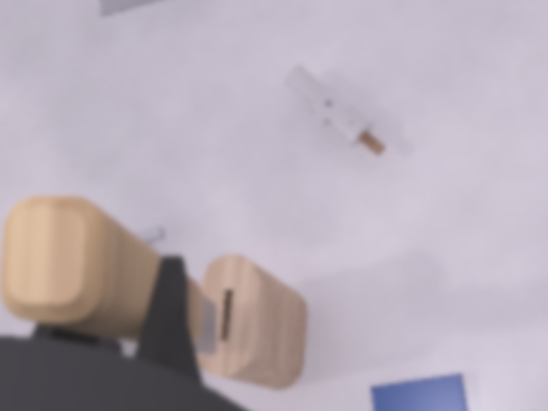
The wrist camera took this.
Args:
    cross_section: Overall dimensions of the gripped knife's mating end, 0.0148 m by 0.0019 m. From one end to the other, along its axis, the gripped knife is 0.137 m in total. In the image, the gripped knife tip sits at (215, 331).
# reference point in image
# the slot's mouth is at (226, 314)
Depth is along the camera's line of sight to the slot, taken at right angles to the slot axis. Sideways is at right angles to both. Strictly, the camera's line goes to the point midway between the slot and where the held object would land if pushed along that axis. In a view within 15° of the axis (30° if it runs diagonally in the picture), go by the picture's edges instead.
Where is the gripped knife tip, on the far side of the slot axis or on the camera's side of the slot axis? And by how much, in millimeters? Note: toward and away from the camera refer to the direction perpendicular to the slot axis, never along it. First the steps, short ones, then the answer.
Leading end at (215, 331), slot at (226, 314)
Gap along the axis ≈ 2.0 mm
Pushed straight in, it lands at (218, 332)
Its miss has a component of 0.9 px away from the camera
Scale that way ≈ 3.11 px/mm
Offset = 0.9 / 3.11 = 0.3 mm
Answer: 0.3 mm to the far side
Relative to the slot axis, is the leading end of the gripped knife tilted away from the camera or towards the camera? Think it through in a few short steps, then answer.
If it were straight, the gripped knife would be seen about 24° from end-on
It's seen about 9° from end-on
Its tail end leans 24 - 9 = 15° towards the camera, so its leading end points away from the camera
Answer: Away
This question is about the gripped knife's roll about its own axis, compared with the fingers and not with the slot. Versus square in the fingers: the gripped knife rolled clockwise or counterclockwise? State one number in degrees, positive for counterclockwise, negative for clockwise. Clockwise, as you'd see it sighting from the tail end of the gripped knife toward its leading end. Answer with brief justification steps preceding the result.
Across its leading end, its midline runs from (214, 352) to (215, 309)
Square in the fingers, that would run from (214, 352) to (215, 309)
So it's rolled about 0°
Answer: 0
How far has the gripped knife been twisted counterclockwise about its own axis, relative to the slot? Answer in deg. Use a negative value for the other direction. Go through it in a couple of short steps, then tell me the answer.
Across its leading end, its midline runs from (214, 352) to (215, 309)
Matched to the slot, that would run from (213, 352) to (217, 309)
So it's rolled about 3° counterclockwise
Answer: 3
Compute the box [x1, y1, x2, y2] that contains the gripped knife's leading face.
[213, 309, 217, 352]
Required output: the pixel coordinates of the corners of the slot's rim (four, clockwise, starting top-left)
(224, 288), (233, 288), (228, 341), (219, 340)
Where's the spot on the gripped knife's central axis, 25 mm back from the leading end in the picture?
(201, 324)
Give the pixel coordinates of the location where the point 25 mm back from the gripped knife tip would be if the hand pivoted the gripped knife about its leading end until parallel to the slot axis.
(178, 316)
